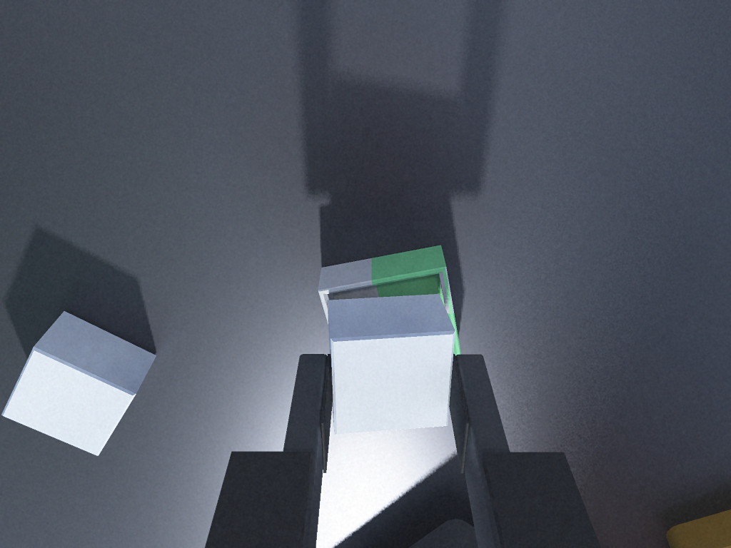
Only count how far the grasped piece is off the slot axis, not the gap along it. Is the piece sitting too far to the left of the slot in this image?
Yes
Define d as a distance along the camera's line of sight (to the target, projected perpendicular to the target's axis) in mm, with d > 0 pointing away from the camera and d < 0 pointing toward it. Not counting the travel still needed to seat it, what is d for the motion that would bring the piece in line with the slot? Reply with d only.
-2
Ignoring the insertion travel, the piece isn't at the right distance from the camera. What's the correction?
Bring it closer to the camera.
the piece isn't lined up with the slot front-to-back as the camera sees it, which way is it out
back, away from the camera
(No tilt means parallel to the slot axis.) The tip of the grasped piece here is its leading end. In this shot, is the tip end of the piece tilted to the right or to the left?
It's tilted to the left.
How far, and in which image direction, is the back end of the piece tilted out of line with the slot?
6.4° to the right
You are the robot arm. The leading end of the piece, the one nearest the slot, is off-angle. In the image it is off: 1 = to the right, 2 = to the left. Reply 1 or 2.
2
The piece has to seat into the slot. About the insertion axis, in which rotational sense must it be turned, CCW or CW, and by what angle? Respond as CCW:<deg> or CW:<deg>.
CCW:12.0
